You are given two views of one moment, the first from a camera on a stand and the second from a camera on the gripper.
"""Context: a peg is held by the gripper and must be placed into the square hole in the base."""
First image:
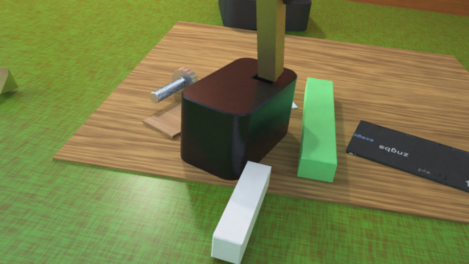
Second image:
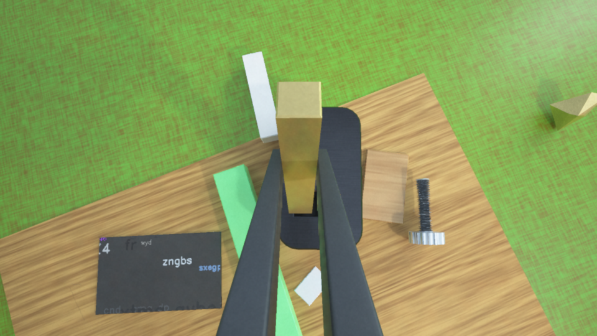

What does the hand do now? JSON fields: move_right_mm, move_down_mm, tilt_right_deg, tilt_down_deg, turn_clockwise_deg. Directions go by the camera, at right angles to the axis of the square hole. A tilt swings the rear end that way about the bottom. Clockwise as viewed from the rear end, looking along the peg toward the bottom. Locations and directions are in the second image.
{"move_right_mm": 3.9, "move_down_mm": 0.7, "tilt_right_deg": 0, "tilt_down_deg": 16, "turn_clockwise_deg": 1}

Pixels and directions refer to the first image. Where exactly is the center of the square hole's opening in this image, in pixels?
x=265, y=77

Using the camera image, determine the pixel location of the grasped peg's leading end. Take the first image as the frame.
x=270, y=74

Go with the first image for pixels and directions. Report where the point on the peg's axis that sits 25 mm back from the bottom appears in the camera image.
x=270, y=44

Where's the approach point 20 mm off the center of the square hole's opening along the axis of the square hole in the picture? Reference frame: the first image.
x=269, y=50

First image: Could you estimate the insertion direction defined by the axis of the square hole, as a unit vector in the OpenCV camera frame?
[-0.08, 0.85, 0.53]

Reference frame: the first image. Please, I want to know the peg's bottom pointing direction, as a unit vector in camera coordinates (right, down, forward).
[0.06, 0.69, 0.72]

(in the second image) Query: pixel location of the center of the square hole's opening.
x=306, y=204

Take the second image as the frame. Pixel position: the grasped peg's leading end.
x=300, y=202

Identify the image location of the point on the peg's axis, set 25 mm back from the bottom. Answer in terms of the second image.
x=300, y=187

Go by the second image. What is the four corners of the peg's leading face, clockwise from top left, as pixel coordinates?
x=290, y=193, x=310, y=193, x=310, y=212, x=290, y=212

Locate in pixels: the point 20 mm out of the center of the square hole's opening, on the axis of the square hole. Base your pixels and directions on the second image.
x=307, y=202

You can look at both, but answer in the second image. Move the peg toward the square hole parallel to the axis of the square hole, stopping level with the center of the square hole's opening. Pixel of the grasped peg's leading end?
x=300, y=202

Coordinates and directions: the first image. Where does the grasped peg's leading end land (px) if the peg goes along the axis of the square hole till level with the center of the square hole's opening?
x=270, y=79
